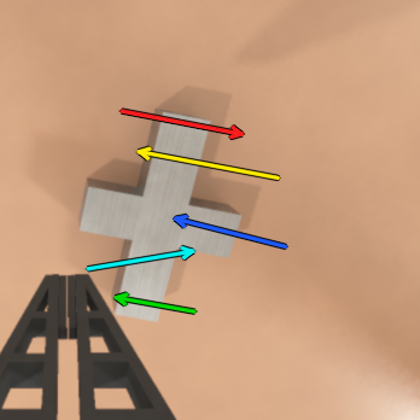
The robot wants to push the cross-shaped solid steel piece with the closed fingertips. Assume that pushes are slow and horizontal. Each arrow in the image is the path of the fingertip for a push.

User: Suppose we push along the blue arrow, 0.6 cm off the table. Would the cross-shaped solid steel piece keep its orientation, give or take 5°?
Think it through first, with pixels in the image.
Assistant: The push goes from (285, 246) to (175, 218).
In the image, it goes mostly left.
The center of mass is at (156, 216).
The push's line passes through the center of mass.
Pushing left, through the center of mass, slides it with almost no turn.
Answer: Yes.
